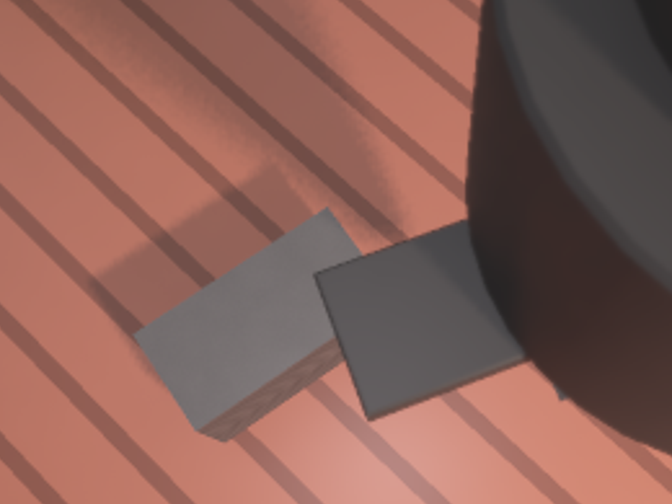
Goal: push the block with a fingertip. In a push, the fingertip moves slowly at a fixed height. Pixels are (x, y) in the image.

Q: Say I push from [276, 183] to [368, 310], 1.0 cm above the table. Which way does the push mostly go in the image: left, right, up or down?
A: down

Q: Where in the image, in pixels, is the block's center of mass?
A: [274, 328]

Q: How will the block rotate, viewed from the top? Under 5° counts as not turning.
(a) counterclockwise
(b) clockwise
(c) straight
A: b
